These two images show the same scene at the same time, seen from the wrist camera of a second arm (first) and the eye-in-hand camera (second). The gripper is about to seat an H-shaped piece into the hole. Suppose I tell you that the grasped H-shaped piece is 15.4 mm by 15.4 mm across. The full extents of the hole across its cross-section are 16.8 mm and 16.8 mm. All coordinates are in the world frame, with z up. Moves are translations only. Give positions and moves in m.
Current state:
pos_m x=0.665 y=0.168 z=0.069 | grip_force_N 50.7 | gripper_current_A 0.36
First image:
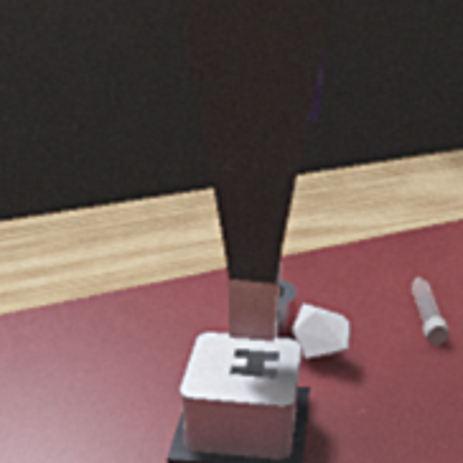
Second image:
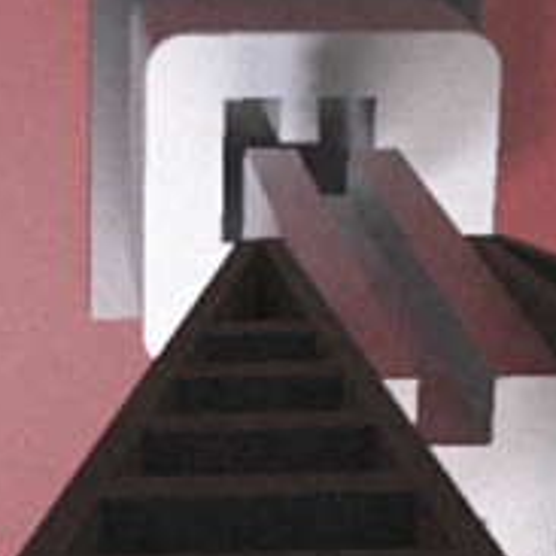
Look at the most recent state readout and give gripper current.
0.36 A

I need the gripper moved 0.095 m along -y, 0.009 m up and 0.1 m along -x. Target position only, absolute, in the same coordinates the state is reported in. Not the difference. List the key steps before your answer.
Now at x=0.665 y=0.168 z=0.069
Move by x=-0.100 y=-0.095 z=0.009
x: 0.665 - 0.100 = 0.565
y: 0.168 - 0.095 = 0.073
z: 0.069 + 0.009 = 0.078
=> x=0.565 y=0.073 z=0.078
